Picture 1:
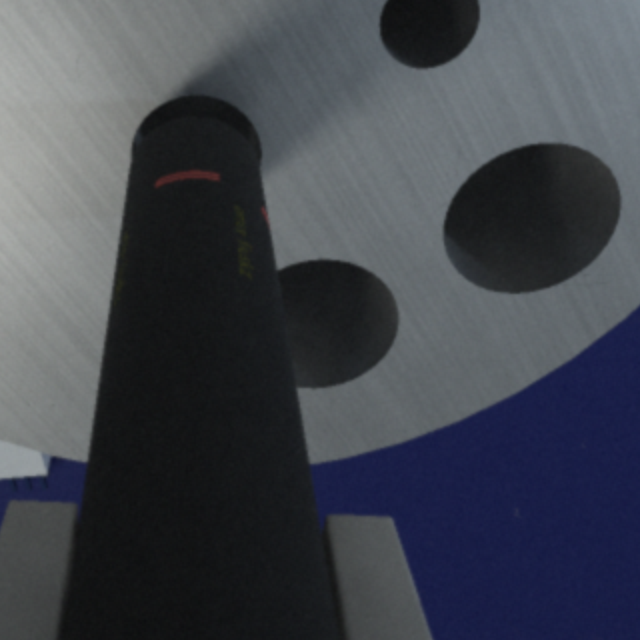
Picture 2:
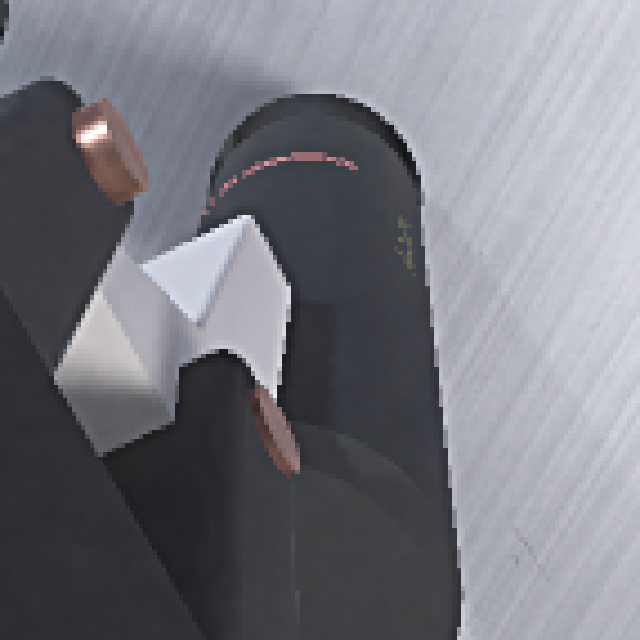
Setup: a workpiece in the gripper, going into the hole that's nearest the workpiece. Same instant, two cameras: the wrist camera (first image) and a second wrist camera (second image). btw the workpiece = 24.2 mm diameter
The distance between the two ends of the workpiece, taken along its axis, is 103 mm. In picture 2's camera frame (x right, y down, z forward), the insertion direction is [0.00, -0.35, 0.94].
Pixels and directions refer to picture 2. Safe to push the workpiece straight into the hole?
Yes. It's lined up and straight, so push it straight in.
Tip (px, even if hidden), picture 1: (194, 172)
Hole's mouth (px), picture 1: (196, 156)
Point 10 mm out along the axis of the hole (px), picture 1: (196, 180)
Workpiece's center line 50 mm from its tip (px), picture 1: (196, 342)
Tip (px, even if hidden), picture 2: (314, 216)
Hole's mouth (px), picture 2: (315, 199)
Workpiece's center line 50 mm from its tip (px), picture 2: (298, 349)
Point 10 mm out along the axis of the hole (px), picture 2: (313, 220)
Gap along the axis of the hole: 6.9 mm
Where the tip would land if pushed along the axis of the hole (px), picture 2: (316, 202)
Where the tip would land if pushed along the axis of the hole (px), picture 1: (194, 156)
